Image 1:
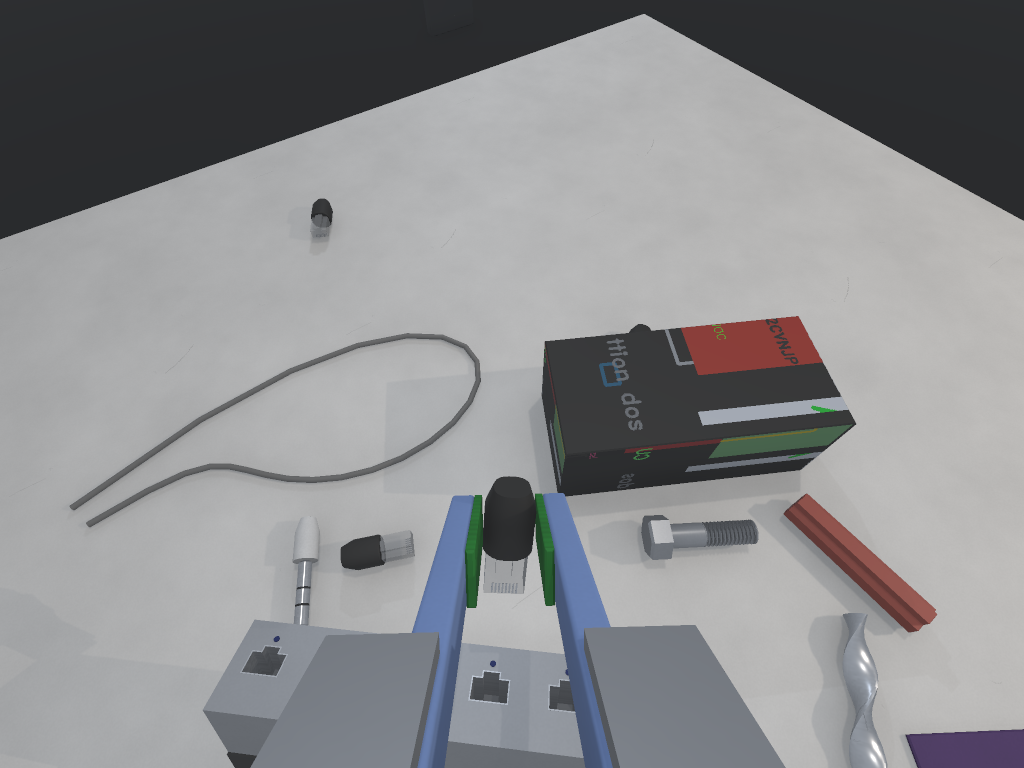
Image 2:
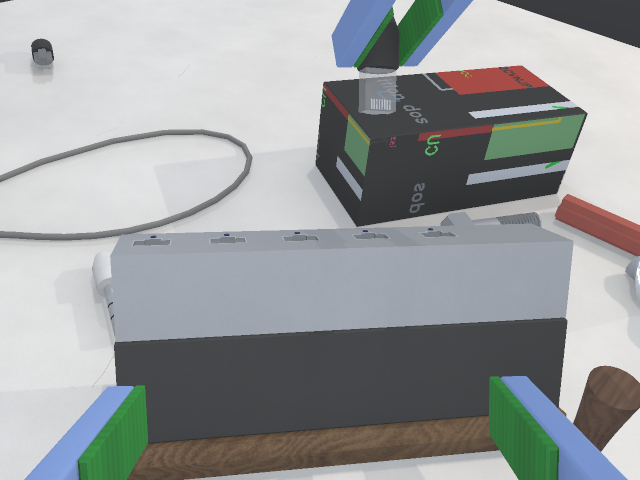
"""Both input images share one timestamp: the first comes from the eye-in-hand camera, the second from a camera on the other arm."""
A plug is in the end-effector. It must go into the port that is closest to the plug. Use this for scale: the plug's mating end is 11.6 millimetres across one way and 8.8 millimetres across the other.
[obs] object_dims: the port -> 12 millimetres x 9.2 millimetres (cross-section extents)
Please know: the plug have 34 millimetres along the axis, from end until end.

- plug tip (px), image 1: [503, 585]
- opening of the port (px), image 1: [489, 690]
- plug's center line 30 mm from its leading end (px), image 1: [511, 499]
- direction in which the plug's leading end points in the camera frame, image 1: [-0.08, 0.93, 0.37]
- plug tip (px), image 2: [377, 112]
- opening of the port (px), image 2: [370, 236]
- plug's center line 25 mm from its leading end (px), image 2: [378, 41]
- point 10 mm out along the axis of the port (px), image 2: [371, 209]
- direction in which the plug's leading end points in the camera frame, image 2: [-0.01, 1.00, 0.03]
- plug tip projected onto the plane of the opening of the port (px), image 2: [373, 231]
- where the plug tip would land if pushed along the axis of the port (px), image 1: [501, 666]
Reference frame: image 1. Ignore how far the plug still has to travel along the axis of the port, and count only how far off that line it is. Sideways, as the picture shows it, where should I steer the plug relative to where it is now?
Further left
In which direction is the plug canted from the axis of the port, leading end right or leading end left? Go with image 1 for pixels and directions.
left
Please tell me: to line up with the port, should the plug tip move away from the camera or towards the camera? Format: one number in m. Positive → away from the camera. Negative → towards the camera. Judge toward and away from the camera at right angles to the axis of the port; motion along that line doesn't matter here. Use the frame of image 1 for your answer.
-0.007
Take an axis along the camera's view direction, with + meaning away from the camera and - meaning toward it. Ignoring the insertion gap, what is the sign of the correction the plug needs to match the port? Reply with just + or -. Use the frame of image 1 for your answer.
-
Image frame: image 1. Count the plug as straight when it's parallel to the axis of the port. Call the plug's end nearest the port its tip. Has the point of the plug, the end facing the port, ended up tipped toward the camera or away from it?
Toward the camera
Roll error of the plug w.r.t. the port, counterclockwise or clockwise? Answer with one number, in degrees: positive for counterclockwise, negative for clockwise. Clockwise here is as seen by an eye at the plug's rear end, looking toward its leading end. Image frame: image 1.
7.1
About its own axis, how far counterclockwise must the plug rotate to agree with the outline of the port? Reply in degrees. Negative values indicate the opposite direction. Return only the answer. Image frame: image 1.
-7.1
